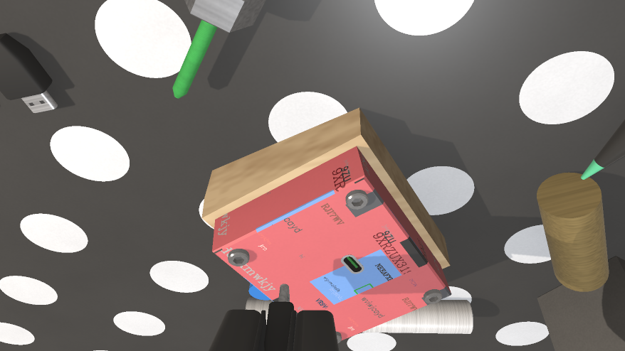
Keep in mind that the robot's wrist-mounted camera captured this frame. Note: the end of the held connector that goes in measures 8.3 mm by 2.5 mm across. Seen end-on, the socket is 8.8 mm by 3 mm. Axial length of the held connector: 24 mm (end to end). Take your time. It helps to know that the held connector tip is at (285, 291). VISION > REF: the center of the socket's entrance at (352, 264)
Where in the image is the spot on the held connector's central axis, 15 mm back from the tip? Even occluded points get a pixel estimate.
(279, 342)

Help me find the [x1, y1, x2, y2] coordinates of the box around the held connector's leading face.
[280, 283, 289, 300]

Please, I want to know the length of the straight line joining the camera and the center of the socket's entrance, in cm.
15.1 cm

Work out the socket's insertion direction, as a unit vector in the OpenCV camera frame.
[-0.11, -0.61, 0.79]

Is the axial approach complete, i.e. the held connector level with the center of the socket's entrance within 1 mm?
no

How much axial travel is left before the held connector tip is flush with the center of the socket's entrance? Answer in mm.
11.1 mm

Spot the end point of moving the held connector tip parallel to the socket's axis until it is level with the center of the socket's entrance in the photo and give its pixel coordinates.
(283, 260)

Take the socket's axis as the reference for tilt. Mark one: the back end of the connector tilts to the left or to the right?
left

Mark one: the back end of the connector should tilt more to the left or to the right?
right

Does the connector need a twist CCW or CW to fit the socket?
It needs a 30° twist CCW.

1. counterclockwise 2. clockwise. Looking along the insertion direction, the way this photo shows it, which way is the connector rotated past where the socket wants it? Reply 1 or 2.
2

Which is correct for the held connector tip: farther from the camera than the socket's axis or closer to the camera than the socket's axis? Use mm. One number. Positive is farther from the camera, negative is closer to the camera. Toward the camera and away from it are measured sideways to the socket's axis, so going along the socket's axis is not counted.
-6.4

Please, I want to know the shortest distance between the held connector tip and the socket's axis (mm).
21.9 mm
